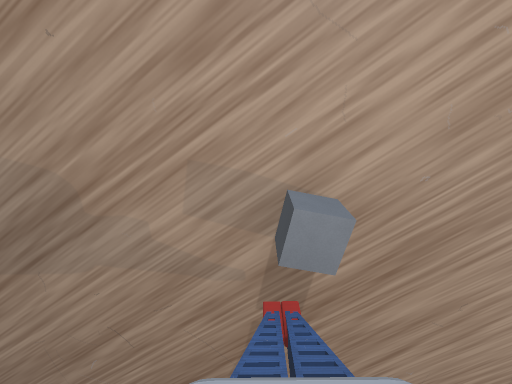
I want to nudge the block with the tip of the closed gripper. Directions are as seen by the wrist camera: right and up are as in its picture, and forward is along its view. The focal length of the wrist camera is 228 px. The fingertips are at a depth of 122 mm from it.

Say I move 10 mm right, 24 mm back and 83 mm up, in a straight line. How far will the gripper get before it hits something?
About 25 mm

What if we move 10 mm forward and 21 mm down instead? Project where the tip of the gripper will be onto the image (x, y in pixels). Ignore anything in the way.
[278, 333]

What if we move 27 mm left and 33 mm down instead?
[229, 366]

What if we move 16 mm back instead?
[284, 323]

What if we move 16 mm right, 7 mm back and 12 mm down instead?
[314, 336]

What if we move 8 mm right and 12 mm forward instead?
[292, 295]

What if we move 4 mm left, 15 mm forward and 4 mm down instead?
[270, 299]
